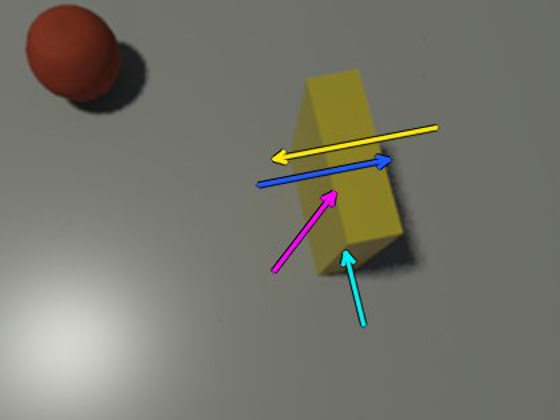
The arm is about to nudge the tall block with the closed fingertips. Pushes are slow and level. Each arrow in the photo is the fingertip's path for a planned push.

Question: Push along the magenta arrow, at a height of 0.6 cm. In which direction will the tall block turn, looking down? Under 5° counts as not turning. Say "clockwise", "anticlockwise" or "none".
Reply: anticlockwise
